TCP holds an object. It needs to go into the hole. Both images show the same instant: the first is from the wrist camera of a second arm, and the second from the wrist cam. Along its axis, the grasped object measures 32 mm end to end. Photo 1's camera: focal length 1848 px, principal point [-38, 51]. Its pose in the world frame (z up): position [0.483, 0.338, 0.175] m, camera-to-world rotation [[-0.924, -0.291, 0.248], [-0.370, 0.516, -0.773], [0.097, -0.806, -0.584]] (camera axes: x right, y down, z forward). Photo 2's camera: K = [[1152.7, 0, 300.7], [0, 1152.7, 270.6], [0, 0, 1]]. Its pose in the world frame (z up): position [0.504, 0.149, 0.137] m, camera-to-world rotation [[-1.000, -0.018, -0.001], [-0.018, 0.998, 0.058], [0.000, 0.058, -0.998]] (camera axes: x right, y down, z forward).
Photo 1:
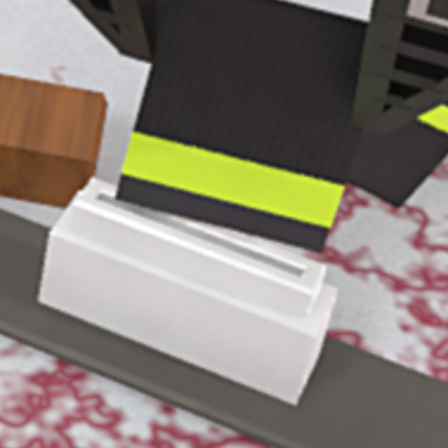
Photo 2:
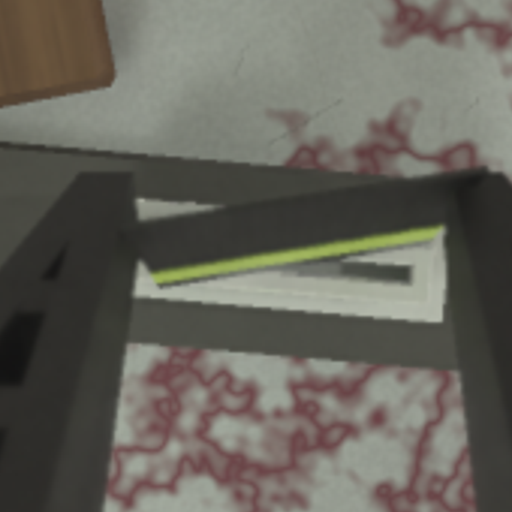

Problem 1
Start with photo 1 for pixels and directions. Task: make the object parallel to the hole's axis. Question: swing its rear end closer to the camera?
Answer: Yes

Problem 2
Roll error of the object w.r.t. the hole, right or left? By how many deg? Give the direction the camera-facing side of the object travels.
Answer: Right, 14 degrees

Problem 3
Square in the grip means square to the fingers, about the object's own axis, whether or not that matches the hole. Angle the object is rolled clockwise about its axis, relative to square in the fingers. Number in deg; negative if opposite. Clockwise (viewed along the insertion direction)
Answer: -10

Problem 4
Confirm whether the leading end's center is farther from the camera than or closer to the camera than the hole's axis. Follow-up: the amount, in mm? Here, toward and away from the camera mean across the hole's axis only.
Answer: 0 mm

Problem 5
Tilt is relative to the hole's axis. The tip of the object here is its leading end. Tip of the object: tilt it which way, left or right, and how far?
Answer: 3° to the right

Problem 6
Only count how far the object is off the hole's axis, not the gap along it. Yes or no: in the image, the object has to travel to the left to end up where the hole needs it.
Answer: Yes

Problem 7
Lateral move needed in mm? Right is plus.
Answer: -2 mm
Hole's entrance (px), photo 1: [199, 232]
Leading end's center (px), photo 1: [217, 225]
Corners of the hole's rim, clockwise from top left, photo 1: [101, 190], [305, 267], [301, 275], [96, 197]
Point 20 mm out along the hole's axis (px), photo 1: [227, 110]
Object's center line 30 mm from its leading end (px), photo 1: [280, 16]
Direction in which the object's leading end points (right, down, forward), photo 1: [-0.20, 0.88, 0.43]
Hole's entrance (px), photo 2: [273, 262]
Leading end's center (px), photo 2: [293, 262]
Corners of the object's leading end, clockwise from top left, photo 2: [161, 279], [422, 237], [424, 245], [162, 288]
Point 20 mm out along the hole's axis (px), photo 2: [268, 274]
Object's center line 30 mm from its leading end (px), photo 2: [304, 203]
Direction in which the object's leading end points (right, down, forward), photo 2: [-0.03, 0.14, 0.99]
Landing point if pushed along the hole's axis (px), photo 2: [293, 261]
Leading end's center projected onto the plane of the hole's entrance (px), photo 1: [214, 236]

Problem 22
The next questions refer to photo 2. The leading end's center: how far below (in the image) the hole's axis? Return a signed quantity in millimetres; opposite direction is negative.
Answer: 0
